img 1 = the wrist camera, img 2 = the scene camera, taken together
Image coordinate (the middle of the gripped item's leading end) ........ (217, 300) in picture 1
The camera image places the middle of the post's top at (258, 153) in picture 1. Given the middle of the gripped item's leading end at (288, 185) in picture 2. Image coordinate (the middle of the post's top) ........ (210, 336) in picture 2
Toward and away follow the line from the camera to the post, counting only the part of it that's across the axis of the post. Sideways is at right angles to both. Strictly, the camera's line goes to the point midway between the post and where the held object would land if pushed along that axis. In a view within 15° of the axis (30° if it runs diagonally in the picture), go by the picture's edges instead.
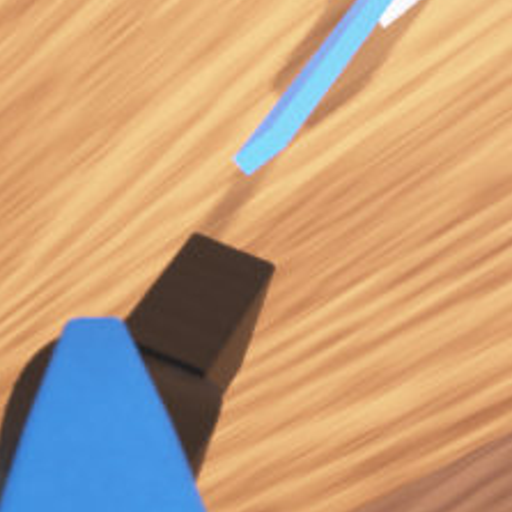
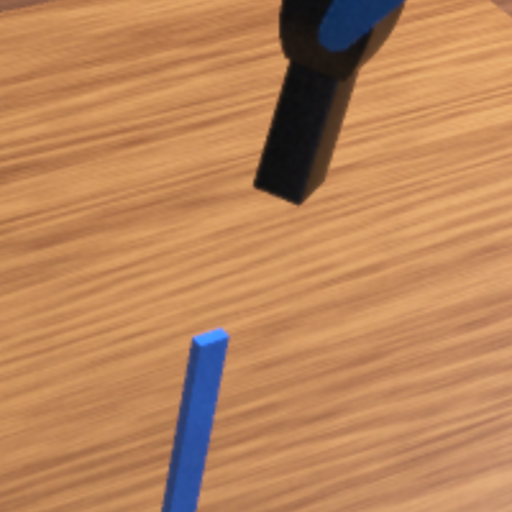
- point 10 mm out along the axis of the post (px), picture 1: (228, 191)
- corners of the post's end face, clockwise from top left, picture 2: (192, 337), (220, 328), (229, 336), (200, 345)
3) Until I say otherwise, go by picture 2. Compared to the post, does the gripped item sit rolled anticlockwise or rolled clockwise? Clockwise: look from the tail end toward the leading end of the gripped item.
anticlockwise
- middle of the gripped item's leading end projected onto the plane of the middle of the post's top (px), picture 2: (257, 339)
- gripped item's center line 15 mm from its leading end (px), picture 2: (310, 111)
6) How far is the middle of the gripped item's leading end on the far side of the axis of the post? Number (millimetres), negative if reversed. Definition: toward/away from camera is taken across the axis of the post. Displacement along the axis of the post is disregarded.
2
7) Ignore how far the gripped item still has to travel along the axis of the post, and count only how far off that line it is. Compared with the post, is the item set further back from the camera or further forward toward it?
Further back
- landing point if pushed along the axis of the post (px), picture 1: (325, 147)
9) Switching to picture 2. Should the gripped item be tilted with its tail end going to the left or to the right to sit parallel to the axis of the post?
left
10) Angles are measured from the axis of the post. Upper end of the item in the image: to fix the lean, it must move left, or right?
left
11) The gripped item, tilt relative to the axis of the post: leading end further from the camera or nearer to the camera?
nearer
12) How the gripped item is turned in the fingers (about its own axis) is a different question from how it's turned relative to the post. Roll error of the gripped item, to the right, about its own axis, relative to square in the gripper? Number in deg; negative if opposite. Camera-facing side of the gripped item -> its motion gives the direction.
-15
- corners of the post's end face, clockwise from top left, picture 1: (232, 158), (269, 130), (284, 147), (247, 175)
